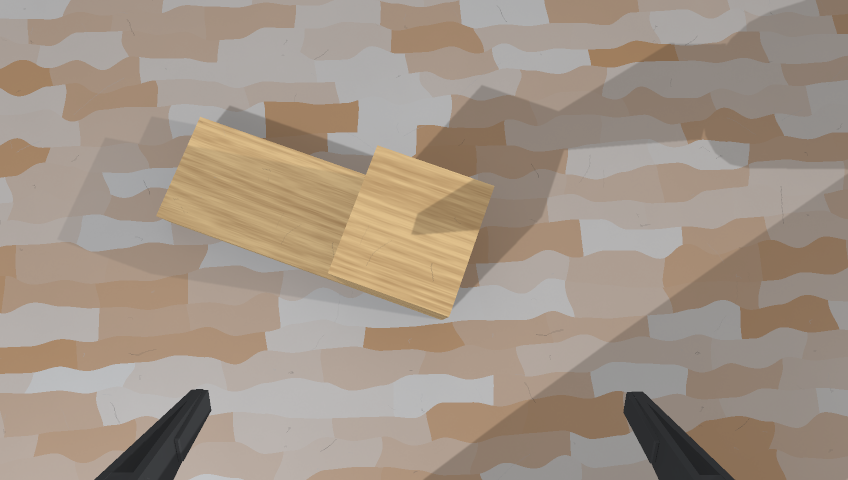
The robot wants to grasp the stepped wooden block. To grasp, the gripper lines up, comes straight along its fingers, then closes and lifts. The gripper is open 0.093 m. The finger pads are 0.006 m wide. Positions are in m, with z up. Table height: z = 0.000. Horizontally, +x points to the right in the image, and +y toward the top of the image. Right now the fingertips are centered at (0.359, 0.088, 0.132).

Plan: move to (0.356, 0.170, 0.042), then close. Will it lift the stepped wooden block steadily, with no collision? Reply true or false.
true
